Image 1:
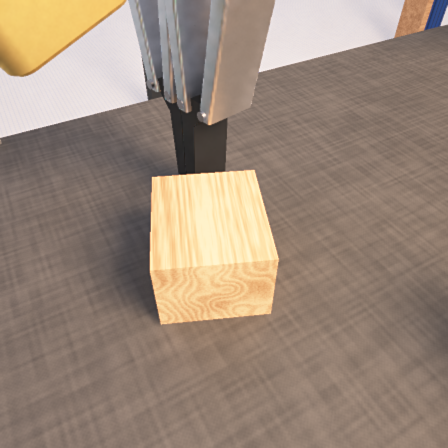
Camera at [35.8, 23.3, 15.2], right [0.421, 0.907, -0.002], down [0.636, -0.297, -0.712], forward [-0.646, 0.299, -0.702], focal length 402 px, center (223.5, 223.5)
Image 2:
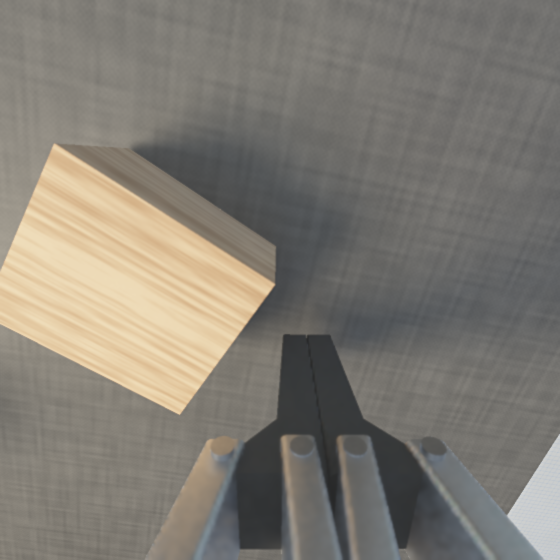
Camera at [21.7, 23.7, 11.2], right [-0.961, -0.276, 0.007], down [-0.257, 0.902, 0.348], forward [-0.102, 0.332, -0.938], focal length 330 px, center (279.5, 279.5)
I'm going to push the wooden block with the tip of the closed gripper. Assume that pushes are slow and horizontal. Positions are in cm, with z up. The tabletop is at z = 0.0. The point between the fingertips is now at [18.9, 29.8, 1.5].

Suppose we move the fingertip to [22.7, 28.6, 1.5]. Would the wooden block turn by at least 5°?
No.

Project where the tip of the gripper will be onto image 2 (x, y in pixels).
[203, 303]

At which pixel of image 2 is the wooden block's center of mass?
[152, 274]
